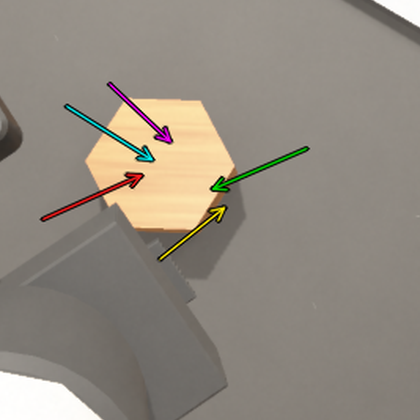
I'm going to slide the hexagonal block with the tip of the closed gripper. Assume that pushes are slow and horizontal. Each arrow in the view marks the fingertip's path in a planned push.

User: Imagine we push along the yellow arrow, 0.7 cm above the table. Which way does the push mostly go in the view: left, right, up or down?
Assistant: right

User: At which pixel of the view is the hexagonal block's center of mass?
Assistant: (163, 167)

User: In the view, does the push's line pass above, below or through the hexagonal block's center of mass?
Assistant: Below it

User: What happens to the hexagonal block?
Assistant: It slides, and turns counterclockwise by about 20° (seen from above).
